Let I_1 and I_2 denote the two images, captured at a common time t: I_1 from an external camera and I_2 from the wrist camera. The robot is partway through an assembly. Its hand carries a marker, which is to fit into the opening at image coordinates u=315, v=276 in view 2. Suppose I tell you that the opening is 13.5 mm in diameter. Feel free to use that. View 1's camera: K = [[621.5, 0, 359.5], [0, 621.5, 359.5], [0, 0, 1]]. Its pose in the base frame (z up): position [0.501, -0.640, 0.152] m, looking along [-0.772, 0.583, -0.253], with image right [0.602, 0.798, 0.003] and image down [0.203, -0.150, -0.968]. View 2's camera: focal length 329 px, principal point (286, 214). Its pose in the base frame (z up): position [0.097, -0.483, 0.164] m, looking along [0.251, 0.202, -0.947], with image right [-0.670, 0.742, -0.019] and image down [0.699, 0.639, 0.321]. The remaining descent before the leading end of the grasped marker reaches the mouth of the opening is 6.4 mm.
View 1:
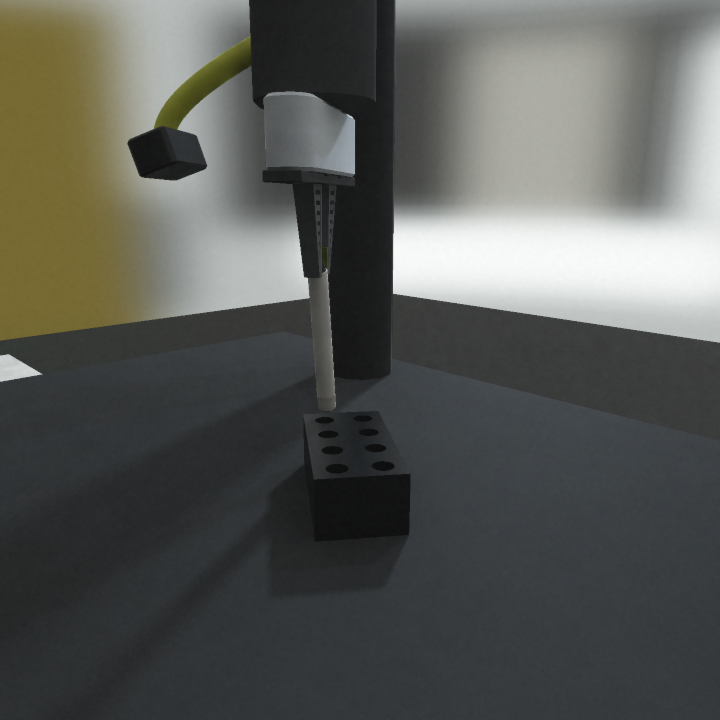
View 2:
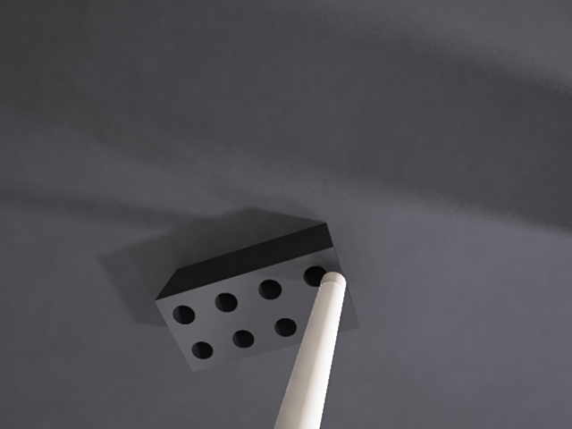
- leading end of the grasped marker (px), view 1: (327, 407)
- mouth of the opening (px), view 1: (324, 420)
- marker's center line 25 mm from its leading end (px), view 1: (324, 377)
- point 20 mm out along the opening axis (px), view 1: (324, 393)
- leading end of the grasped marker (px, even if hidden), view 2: (333, 281)
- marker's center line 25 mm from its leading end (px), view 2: (327, 308)
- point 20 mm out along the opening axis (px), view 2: (318, 296)
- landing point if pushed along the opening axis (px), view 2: (332, 275)
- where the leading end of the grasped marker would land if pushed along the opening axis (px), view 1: (327, 415)
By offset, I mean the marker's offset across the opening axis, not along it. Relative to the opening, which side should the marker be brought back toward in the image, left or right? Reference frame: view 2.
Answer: Left
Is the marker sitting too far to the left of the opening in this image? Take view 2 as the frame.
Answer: No
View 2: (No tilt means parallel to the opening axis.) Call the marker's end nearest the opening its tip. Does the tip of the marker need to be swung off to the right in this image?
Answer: No.
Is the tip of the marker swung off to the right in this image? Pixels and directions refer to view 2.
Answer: Yes.
